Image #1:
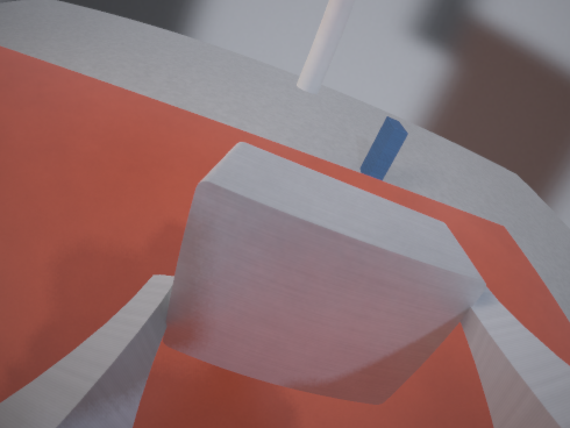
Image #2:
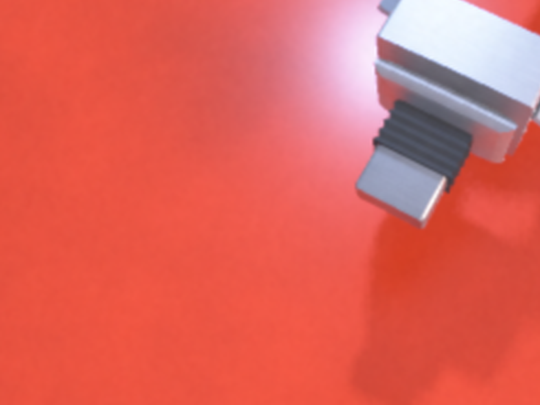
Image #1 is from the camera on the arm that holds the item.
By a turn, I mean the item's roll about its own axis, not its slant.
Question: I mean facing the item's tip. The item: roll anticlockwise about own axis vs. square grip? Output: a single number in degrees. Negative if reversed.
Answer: 23
